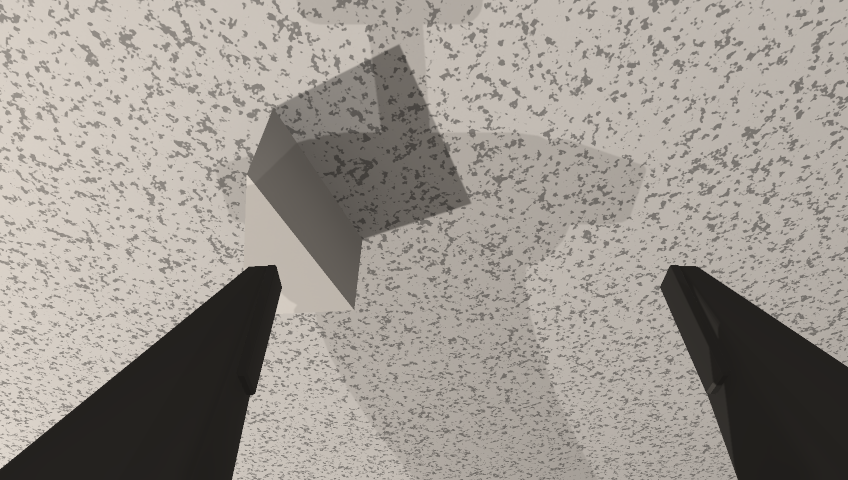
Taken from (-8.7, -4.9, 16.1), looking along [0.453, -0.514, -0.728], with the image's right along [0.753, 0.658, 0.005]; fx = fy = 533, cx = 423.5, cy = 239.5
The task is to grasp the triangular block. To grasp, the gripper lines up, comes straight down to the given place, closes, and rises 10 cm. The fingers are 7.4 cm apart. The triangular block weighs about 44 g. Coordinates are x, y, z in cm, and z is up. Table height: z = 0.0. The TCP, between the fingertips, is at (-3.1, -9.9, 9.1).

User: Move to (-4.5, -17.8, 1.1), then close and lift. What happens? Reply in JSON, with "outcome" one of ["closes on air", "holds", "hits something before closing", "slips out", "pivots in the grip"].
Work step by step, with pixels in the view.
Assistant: Open fingertips: (175, 209) and (378, 209)
Their height above the table: 1.1 cm
Way in: clear.
The fingers overlap it by 2.6 cm from their tips.
Width at the pads: 2.4 cm
Once gripped, the pads press on it about 20° from head-on.
Weight: about 44 g
Center of mass: (293, 236), 0.6 cm horizontally from the middle of where it's gripped
The pads can hold that.
Answer: {"outcome": "holds"}
